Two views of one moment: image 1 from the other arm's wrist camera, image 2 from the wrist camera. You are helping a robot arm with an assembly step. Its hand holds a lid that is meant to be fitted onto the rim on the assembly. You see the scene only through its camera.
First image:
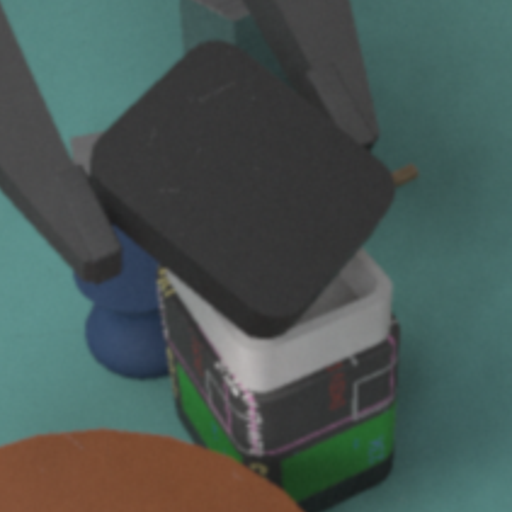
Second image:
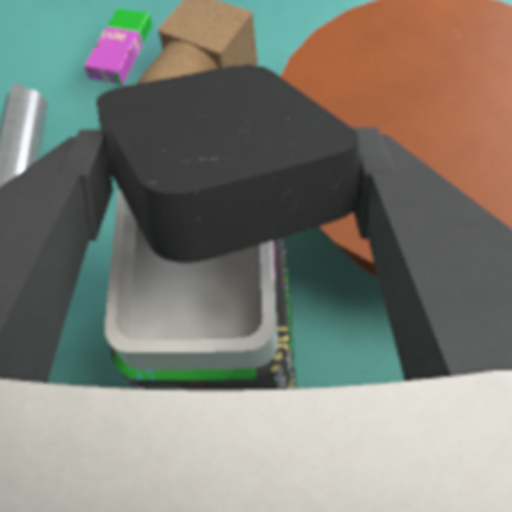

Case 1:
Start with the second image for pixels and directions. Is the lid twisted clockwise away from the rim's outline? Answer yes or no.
No
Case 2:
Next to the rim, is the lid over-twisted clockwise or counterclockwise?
counterclockwise
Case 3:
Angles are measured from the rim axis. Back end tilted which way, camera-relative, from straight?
Away from the camera.
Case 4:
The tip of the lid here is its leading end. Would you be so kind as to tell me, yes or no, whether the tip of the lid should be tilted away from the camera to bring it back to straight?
Yes
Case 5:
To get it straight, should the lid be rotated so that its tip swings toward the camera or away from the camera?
Away from the camera
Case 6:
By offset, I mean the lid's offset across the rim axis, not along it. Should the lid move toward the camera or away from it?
toward
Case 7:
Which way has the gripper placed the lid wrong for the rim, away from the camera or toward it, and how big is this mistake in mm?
Away from the camera, 2.2 mm.
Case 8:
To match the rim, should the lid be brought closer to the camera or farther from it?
Closer
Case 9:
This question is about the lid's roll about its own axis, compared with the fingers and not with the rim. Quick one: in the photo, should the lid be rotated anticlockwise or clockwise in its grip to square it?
It should be rotated clockwise in its grip.
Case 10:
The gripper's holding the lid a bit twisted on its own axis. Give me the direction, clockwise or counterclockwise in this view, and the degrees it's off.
Counterclockwise, 23°
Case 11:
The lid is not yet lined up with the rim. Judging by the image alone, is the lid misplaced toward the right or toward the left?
Toward the right
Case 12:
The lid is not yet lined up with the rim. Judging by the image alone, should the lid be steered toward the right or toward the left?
Toward the left
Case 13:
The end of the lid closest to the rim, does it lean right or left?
It leans left.
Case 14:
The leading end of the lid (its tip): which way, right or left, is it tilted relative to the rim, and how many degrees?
Left, 8°
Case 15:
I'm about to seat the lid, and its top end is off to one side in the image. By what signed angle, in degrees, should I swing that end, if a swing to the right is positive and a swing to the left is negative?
-8°
